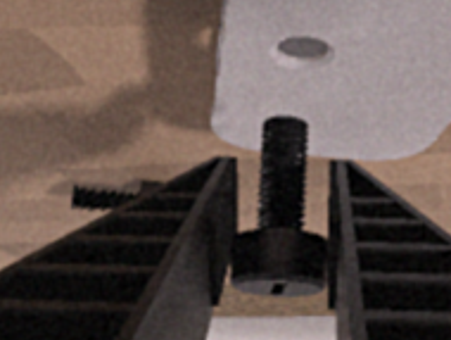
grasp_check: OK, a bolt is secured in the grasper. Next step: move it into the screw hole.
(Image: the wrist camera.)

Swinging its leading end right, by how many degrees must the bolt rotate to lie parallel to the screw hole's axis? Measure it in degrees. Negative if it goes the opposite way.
0
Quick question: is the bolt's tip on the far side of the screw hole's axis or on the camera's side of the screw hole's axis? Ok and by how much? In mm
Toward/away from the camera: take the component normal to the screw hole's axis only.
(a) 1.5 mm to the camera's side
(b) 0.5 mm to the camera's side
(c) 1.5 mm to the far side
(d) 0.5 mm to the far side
c
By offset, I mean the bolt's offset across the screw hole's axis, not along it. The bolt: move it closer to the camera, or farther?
Closer
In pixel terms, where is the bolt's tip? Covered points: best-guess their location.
(285, 124)
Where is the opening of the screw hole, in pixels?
(302, 53)
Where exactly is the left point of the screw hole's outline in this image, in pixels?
(276, 52)
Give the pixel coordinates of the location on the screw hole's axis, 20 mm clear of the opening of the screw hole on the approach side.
(299, 139)
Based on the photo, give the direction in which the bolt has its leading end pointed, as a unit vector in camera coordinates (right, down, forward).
[0.03, -0.94, 0.34]
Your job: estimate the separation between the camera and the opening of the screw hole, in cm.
16.0 cm
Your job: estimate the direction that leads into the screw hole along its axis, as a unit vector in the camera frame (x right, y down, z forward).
[0.02, -0.93, 0.37]
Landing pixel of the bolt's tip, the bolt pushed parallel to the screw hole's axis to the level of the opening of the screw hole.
(287, 56)
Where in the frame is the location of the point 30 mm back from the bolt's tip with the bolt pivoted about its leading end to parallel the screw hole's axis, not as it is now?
(280, 265)
